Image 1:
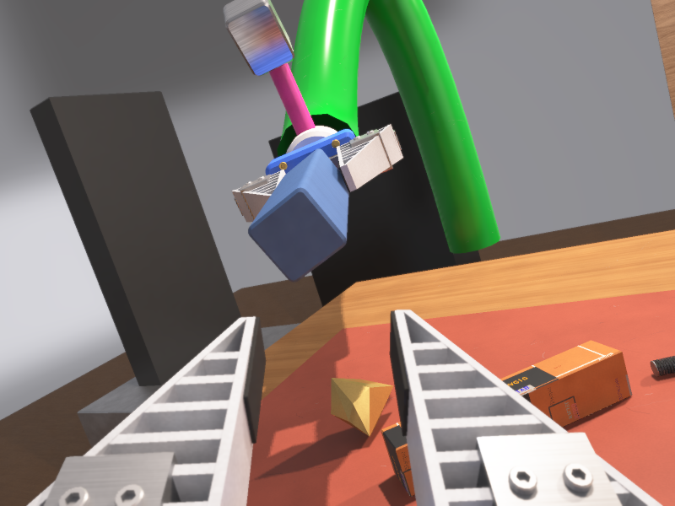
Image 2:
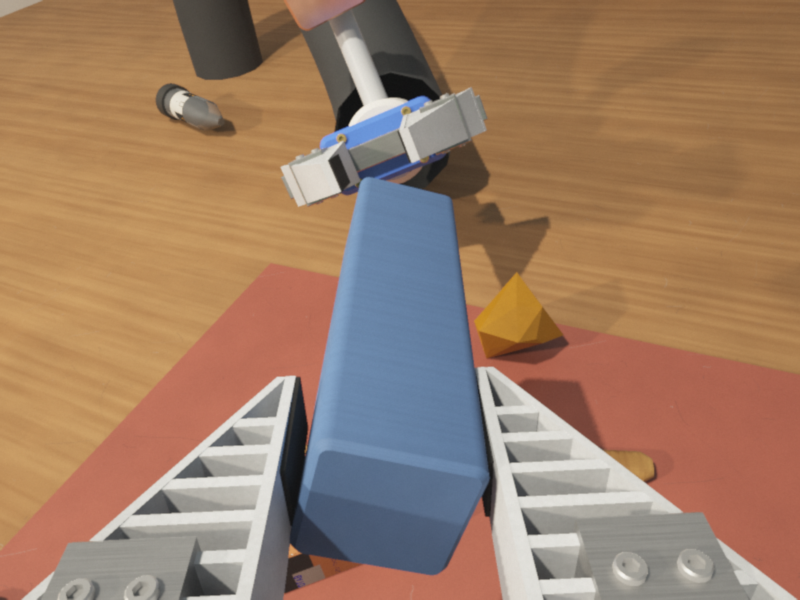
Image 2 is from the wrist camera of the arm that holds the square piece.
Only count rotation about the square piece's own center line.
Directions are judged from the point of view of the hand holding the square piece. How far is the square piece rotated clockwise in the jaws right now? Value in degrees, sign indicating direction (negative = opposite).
16
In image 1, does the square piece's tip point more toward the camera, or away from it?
toward
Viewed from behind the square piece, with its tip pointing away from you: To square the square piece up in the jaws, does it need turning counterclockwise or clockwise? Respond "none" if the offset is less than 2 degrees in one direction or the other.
counterclockwise
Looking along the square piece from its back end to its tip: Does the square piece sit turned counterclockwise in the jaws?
no
